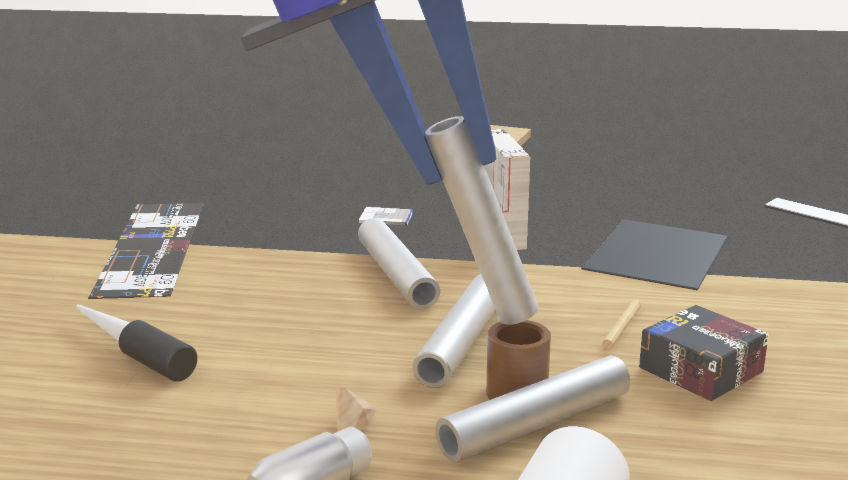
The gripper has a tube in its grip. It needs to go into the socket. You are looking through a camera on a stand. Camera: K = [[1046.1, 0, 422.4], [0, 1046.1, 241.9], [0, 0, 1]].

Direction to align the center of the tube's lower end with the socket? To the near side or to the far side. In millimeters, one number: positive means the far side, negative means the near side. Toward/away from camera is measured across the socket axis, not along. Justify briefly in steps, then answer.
Lower end at [519, 313], socket at [519, 333]
Gap along the axis ≈ 5.8 mm
Pushed straight in, it lands at [518, 324]
Its miss has a component of 8.2 px to the far side
Scale that way ≈ 1.0 px/mm
Offset = 8.2 / 1.0 = 8.2 mm
=> -8.2

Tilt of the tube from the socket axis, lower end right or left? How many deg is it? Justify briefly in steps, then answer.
Lower end at [519, 313]
50 mm back along its center line: [480, 217]
If it were straight, that would be at [523, 209]
The difference has a component of 41.8 px left
At about 2.3 px/mm, that's 41.8 / 2.3 = 18.2 mm
Its rear end leans asin(18.2 / 50) = 21° that way, so its lower end points right
=> Right, 21°
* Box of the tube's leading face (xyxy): [499, 302, 538, 324]
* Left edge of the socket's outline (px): [497, 332]
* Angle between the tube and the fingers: 0°
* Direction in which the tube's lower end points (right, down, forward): [0.37, 0.86, 0.35]
